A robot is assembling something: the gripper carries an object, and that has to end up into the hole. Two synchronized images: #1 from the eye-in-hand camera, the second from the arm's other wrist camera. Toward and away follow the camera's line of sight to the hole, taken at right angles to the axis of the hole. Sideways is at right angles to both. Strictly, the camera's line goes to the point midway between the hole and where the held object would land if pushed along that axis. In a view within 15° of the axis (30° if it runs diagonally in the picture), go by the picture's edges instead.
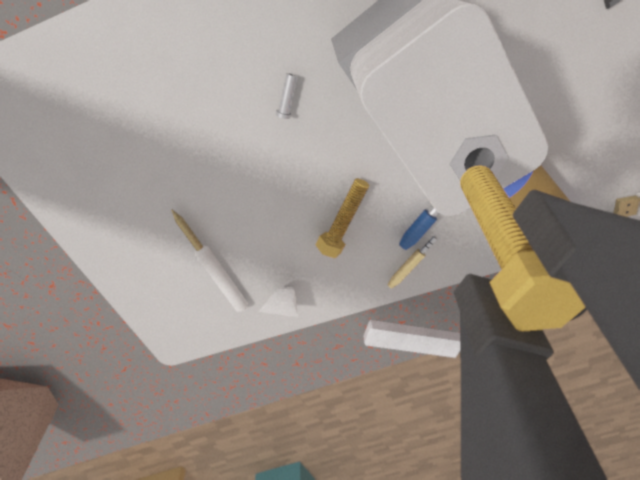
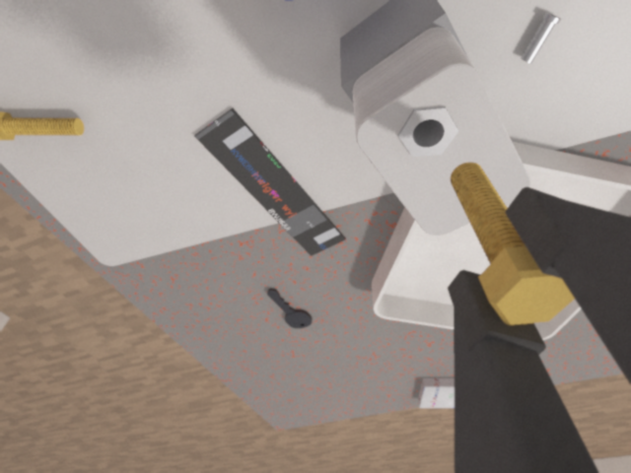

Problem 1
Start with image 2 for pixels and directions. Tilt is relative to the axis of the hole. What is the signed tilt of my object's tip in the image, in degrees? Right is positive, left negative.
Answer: -3.7°
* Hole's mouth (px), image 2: (428, 133)
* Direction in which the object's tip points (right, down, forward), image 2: [0.00, -0.61, 0.79]
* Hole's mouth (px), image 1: (479, 161)
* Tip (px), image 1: (476, 179)
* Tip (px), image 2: (466, 175)
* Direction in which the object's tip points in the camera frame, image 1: [0.00, -0.61, 0.79]
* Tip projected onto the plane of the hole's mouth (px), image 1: (456, 153)
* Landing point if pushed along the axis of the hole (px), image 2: (452, 142)

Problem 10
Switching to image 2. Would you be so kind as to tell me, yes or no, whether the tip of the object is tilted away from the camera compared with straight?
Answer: Yes

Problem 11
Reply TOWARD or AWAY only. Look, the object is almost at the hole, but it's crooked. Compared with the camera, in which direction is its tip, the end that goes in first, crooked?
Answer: AWAY
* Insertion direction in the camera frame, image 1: [-0.03, -0.55, 0.83]

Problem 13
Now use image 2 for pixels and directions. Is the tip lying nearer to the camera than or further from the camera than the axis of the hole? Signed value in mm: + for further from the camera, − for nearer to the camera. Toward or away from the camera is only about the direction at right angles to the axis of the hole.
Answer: 6.5

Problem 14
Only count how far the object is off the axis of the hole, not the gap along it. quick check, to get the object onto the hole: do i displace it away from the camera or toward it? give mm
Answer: toward the camera, 6.5 mm
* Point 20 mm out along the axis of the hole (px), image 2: (439, 167)
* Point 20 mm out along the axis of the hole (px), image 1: (502, 188)
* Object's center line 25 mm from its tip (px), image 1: (504, 230)
